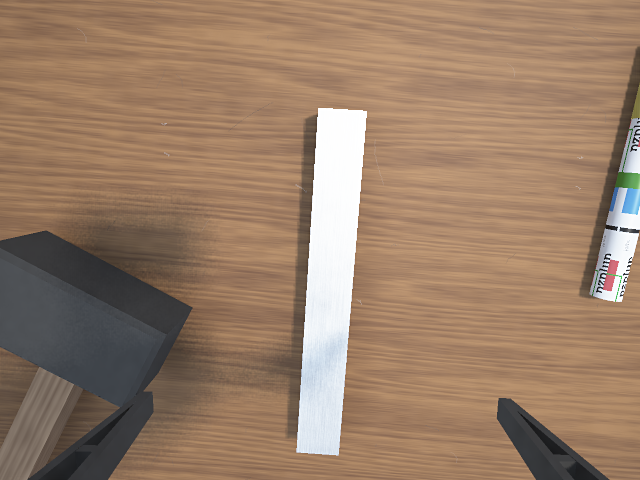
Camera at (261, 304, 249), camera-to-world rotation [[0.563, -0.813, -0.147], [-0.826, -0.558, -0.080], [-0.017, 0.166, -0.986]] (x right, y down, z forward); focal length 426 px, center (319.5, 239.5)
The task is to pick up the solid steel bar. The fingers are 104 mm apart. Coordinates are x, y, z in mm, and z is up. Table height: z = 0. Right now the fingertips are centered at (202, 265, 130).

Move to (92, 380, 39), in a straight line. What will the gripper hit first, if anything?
The mallet
